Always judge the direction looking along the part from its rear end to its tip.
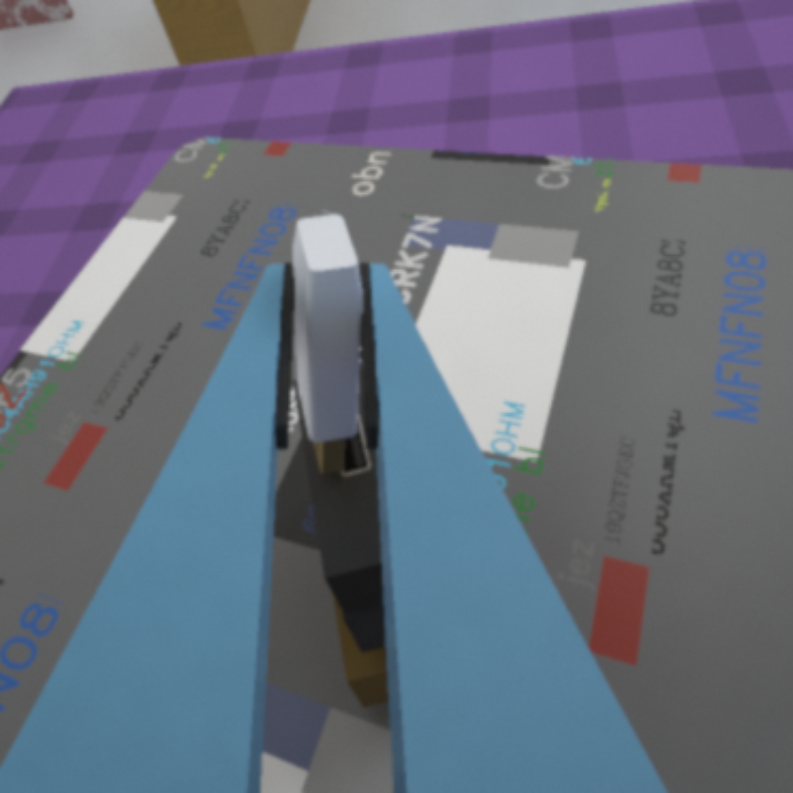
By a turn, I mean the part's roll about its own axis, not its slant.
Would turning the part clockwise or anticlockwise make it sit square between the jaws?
clockwise
